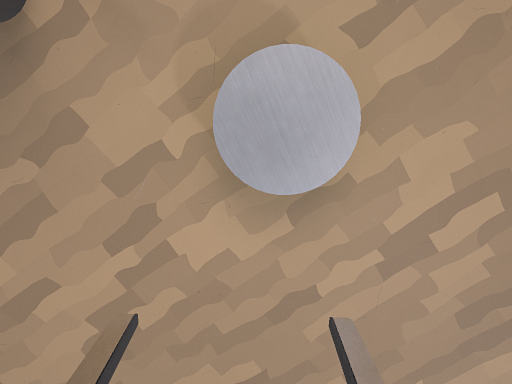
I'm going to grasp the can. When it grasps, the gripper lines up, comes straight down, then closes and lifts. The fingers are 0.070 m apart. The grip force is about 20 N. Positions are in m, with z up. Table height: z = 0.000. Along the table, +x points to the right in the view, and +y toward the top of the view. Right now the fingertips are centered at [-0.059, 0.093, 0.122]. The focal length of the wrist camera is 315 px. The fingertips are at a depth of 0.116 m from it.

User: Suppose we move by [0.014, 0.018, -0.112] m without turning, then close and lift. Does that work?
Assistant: No.

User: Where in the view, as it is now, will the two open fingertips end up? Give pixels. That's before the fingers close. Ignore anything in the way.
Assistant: [212, 185] and [313, 187]

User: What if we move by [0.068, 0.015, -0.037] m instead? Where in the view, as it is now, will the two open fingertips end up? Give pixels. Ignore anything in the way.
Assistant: [309, 237] and [458, 240]

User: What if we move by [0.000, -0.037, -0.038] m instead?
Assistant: [172, 327] and [307, 329]
